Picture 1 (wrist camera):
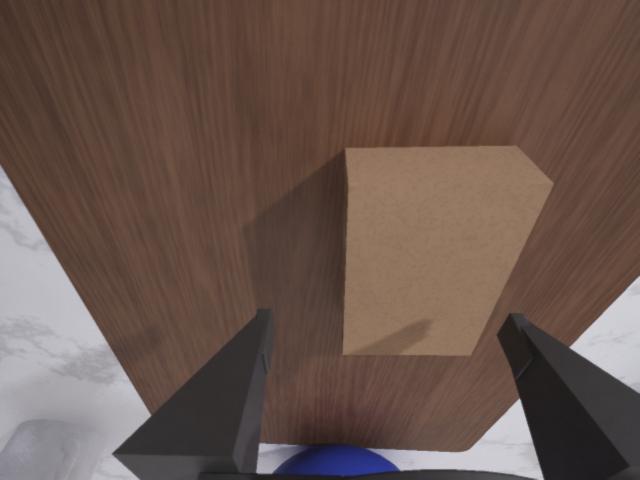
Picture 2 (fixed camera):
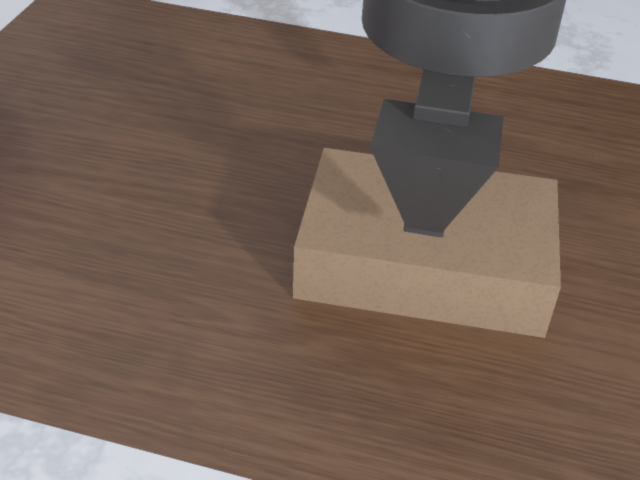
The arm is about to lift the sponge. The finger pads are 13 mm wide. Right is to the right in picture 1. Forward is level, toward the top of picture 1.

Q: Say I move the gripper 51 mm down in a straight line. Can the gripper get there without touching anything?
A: No.
